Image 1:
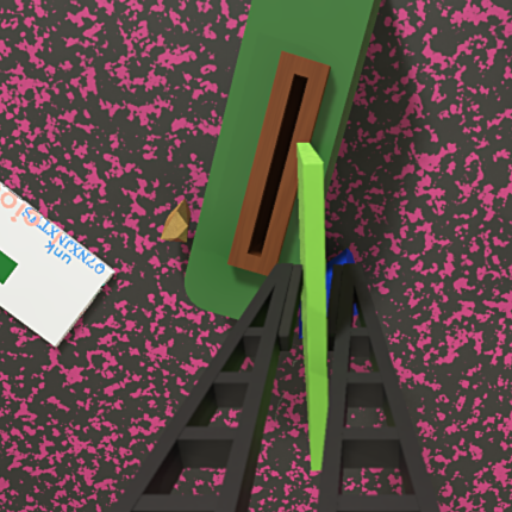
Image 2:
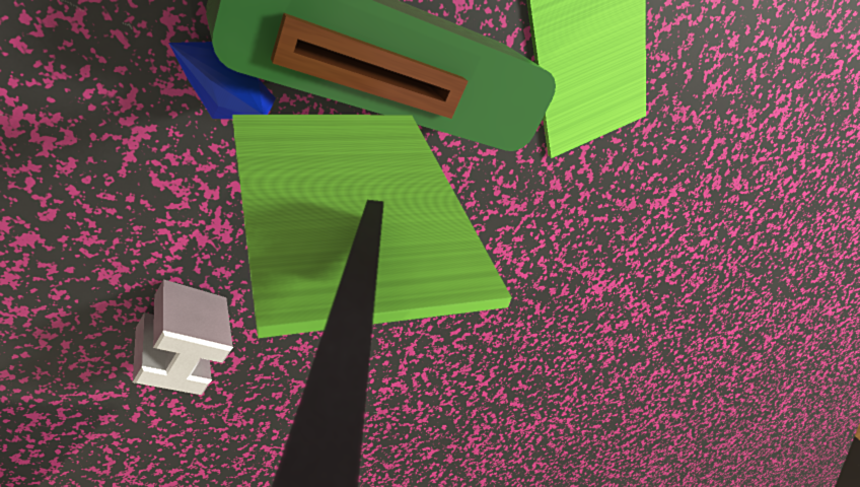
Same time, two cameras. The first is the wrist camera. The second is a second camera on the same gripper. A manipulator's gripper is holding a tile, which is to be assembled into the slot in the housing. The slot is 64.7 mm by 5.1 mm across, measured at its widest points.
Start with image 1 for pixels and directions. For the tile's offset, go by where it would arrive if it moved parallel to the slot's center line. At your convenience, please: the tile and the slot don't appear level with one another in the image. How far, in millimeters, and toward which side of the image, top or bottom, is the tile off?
Toward the bottom, 23.1 mm
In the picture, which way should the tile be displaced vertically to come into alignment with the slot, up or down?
Up
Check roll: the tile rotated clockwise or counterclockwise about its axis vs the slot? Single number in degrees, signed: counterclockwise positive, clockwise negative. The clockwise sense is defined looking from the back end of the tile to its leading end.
17
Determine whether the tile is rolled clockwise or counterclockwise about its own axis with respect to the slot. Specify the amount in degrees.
Counterclockwise, 17 deg
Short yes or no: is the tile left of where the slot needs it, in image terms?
No
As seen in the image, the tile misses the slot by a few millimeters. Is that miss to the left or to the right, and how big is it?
To the right, 11.4 mm
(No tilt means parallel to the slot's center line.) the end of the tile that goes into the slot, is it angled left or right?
left
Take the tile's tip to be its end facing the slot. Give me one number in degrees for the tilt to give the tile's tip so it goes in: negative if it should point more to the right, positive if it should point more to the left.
-8°
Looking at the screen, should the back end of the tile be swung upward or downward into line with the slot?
upward
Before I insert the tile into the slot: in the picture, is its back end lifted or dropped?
Dropped
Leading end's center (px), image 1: (305, 240)
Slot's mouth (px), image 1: (276, 167)
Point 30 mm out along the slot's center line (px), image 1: (261, 171)
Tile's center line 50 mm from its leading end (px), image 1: (310, 274)
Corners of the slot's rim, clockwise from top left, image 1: (294, 73), (308, 77), (260, 257), (247, 253)
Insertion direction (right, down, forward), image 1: [0.00, -0.21, 0.98]
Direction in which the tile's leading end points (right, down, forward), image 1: [-0.14, -0.24, 0.96]
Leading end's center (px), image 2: (326, 119)
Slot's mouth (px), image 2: (377, 72)
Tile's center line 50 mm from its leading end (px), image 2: (355, 204)
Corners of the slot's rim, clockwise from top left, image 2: (297, 38), (450, 90), (445, 102), (293, 52)
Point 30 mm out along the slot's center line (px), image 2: (401, 100)
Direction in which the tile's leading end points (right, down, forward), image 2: [-0.30, -0.66, 0.69]
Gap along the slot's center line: 17.3 mm
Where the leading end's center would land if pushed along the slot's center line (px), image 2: (316, 101)
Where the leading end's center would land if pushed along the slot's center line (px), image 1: (311, 233)
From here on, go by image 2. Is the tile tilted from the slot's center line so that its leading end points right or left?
Right
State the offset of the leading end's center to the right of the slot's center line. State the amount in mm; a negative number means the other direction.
-24.4
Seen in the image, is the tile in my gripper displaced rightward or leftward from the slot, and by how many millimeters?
Leftward, 24.4 mm
